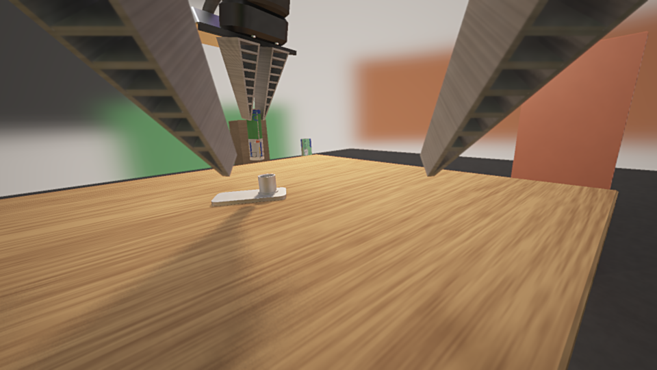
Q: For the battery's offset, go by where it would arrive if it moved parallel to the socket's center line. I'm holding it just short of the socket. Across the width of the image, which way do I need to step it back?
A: To the right.
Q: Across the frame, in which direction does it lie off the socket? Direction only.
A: left
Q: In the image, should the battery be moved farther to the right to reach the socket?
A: Yes
